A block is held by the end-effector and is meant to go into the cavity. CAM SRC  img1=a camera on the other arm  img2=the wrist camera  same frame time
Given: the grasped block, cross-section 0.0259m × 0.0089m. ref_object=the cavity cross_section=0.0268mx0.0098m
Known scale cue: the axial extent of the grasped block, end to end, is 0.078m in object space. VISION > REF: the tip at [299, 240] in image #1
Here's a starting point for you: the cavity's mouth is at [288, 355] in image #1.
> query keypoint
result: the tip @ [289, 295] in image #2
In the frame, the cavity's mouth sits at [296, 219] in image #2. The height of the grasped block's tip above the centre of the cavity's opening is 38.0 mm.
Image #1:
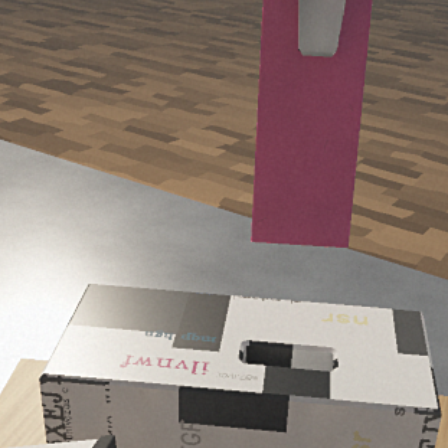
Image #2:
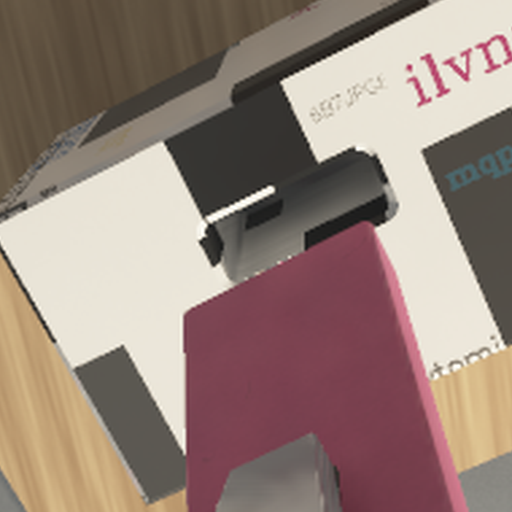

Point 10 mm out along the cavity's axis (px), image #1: [291, 327]
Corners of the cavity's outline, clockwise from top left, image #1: [244, 341], [334, 349], [334, 369], [241, 361]
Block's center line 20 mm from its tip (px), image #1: [304, 166]
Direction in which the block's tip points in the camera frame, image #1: [-0.05, 0.93, 0.35]
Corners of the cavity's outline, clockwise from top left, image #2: [200, 229], [366, 148], [393, 210], [230, 287]
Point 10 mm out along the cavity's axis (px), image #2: [295, 237]
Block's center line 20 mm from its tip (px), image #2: [301, 374]
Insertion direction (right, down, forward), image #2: [0.03, -0.46, 0.89]
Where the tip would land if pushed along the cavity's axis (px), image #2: [295, 220]
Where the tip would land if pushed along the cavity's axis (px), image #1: [289, 355]
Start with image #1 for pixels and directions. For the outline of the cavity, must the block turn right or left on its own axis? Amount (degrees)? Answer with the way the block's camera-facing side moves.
1.3° left
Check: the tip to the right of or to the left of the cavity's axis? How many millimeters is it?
0 mm
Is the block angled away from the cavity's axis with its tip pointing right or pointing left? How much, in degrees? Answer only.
0.8° right
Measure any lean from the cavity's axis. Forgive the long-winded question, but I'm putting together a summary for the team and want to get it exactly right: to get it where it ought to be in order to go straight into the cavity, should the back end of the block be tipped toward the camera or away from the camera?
Toward
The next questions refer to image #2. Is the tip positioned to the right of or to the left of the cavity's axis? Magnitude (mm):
0 mm
